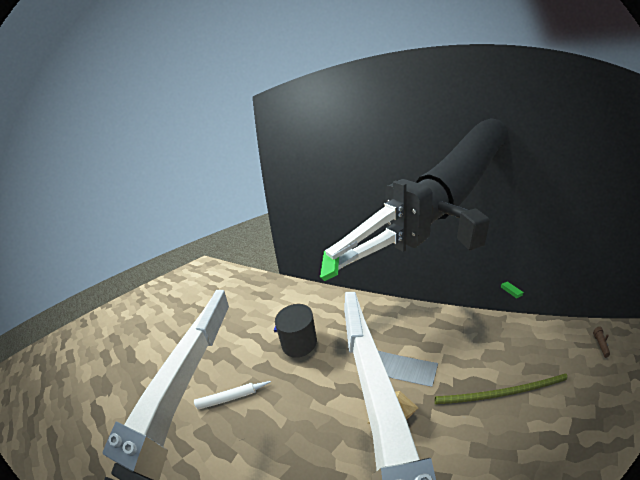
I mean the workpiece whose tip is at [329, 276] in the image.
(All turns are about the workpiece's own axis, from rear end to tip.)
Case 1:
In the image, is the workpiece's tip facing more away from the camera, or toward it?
toward
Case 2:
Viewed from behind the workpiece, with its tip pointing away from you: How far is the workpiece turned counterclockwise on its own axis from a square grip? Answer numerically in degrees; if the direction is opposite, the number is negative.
-27.1
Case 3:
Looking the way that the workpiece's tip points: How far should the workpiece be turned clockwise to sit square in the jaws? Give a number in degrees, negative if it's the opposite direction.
-27.1
